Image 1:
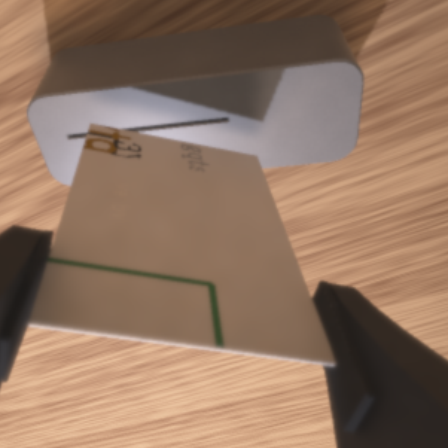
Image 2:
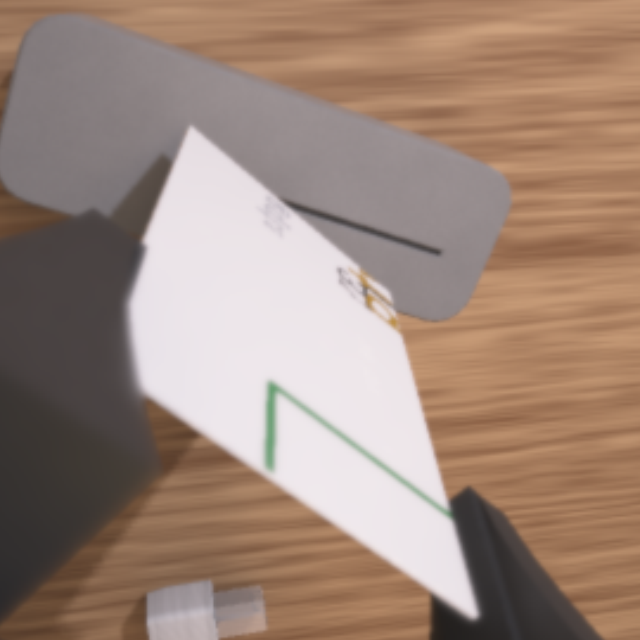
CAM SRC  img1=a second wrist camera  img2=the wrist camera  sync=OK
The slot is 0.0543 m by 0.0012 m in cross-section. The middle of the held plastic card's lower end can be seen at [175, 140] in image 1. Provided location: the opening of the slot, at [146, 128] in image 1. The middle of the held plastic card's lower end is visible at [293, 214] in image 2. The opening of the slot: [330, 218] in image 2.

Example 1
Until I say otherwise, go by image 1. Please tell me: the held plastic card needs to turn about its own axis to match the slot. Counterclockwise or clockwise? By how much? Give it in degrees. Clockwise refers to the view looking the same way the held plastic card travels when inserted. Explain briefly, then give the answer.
Across its tip, its midline runs from [94, 125] to [252, 155]
Matched to the slot, that would run from [96, 153] to [256, 128]
So it's rolled about 21° clockwise
Answer: Counterclockwise, 21 degrees
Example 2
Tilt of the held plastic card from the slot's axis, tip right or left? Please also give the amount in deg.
Left, 3 degrees
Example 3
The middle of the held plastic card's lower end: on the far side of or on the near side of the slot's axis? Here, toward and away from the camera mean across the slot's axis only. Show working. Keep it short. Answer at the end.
Image 1: tip at [175, 140], slot at [146, 128]
Image 2: tip at [293, 214], slot at [330, 218]
Let g be the gap along the axis, d the offset away from image 1's camera, and s the offset to the right in image 1
s ≈ 9.8 mm
In image 1 it looks 2.2 mm out along the axis: 0.54 g + 0.84 d - 0.05 s = 2.2
In image 2 it looks -5.2 mm across the axis (right is positive): 0.96 d - 0.27 s = -5.2
Solving: g = 9.1 mm, d = -2.7 mm
Answer: Near side
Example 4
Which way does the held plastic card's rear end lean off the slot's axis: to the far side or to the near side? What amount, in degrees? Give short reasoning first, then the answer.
Tip at [175, 140]
50 mm back along its center line: [181, 229]
If it were straight, that would be at [166, 256]
The difference has a component of 26.1 px to the near side
At about 2.98 px/mm, that's 26.1 / 2.98 = 8.8 mm
Its rear end leans asin(8.8 / 50) = 10° that way, so its tip points to the far side
Answer: Near side, 10 degrees
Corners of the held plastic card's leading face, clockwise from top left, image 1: [94, 123], [253, 154], [252, 157], [94, 126]
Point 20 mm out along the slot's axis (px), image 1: [140, 164]
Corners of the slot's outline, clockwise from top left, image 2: [216, 179], [437, 250], [435, 255], [214, 184]
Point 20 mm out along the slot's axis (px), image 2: [351, 244]
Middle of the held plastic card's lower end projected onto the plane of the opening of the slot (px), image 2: [287, 204]
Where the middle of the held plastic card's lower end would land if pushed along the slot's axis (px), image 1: [176, 125]
